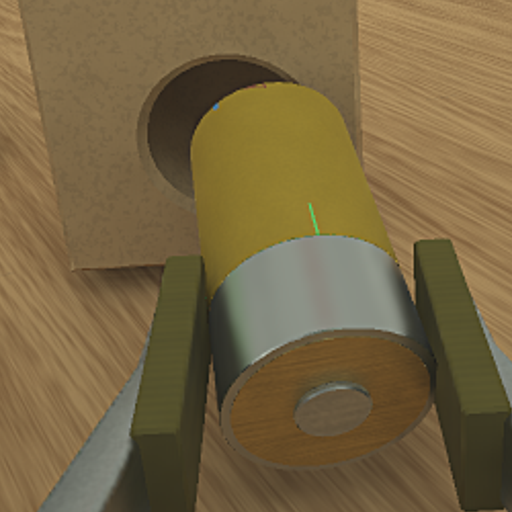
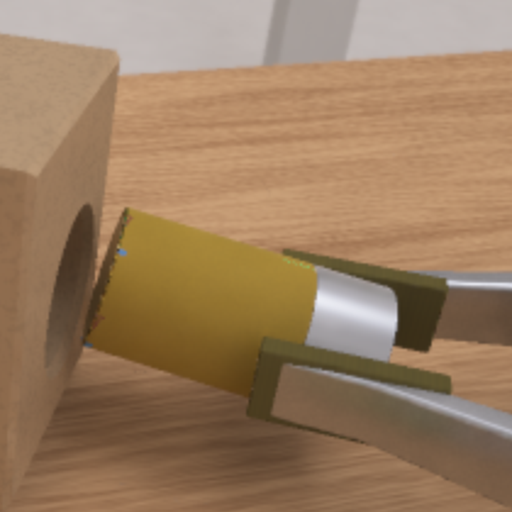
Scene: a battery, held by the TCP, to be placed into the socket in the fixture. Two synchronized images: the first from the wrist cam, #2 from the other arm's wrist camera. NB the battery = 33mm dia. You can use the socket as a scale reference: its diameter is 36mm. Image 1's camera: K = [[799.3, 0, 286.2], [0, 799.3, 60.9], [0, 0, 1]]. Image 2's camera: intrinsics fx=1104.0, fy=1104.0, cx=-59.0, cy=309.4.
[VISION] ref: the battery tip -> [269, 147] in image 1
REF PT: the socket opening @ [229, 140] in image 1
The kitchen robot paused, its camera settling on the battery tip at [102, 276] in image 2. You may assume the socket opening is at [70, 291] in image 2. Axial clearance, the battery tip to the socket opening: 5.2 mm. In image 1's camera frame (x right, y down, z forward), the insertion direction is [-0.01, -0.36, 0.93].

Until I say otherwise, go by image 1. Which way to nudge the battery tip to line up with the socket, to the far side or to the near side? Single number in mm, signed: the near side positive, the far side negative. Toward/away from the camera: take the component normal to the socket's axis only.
-1.7
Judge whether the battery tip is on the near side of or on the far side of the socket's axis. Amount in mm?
1.7 mm to the near side
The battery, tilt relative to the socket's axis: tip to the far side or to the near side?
near side
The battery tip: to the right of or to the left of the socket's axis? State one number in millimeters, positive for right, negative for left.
8.6
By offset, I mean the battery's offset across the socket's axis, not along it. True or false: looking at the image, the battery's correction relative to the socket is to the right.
False
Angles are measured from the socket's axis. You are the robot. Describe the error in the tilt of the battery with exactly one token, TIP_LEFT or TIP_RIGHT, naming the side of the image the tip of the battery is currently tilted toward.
TIP_LEFT
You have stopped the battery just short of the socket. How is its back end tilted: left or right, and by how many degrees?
Right, 10°
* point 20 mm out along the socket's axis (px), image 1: [223, 187]
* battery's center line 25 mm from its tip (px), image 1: [289, 231]
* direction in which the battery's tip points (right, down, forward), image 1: [-0.17, -0.53, 0.83]
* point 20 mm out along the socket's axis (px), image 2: [159, 310]
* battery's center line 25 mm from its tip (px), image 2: [209, 309]
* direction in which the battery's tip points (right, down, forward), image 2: [-0.95, -0.30, 0.06]
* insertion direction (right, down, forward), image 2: [-0.94, -0.21, 0.28]
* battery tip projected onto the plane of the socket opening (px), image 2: [80, 271]
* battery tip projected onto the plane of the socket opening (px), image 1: [269, 135]
